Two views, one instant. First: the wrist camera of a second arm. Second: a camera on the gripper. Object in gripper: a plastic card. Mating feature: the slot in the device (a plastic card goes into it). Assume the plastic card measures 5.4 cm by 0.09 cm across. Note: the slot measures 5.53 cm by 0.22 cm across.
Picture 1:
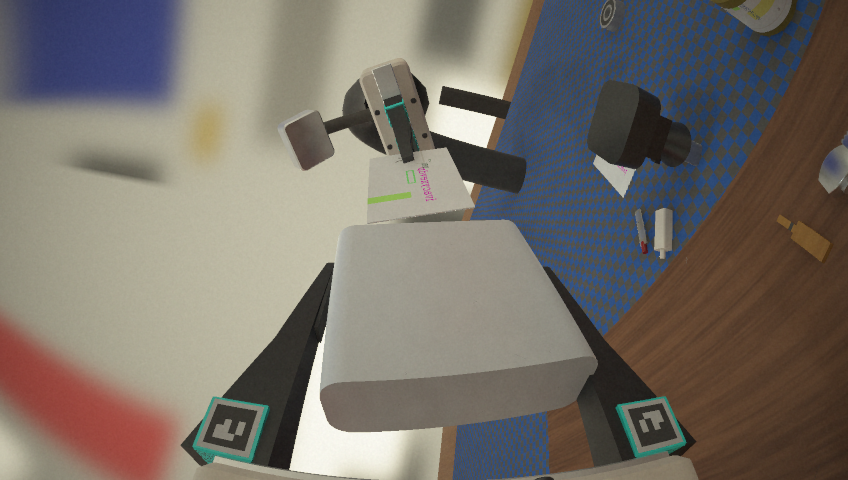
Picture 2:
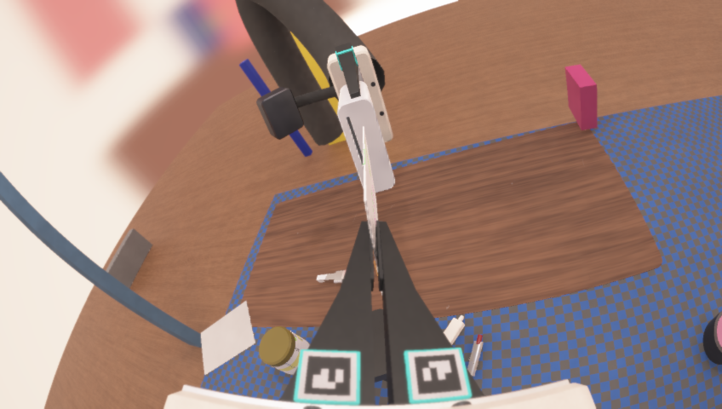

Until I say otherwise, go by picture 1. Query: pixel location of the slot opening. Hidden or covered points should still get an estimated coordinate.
x=430, y=234

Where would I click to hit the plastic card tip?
x=421, y=215

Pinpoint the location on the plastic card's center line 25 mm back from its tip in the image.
x=416, y=192

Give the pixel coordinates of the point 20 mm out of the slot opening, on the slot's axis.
x=424, y=212

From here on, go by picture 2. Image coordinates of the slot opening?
x=359, y=151

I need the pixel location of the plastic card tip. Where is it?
x=369, y=165

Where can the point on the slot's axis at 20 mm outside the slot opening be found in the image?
x=360, y=162

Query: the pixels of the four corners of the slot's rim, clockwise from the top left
x=346, y=118, x=349, y=117, x=371, y=182, x=368, y=183

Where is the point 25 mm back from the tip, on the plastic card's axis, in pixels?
x=371, y=183

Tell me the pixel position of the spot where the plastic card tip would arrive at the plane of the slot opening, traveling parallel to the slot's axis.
x=367, y=148

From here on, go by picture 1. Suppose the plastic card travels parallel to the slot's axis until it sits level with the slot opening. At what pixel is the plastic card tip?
x=428, y=247

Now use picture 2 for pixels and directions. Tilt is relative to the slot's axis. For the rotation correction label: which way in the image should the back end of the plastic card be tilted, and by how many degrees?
Right, 2°

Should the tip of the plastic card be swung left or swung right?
It should be swung left.

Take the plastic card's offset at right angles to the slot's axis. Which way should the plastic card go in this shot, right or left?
It should go left.

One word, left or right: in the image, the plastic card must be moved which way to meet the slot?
left

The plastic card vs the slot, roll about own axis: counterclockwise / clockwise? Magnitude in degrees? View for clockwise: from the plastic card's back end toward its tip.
8° clockwise

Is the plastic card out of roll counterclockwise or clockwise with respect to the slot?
clockwise

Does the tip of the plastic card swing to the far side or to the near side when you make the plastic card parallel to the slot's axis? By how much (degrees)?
1° to the far side

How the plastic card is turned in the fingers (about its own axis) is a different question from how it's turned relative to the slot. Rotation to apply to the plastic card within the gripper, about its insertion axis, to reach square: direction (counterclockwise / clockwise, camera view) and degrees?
clockwise, 11°

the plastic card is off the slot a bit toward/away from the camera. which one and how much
toward, 1.6 mm

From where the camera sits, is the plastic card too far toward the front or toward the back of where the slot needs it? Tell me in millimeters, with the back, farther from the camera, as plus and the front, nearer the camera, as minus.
-1.6 mm

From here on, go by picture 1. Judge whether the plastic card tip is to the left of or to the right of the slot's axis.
left

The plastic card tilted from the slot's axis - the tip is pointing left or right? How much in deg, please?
1° left

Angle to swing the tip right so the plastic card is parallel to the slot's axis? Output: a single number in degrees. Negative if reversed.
1
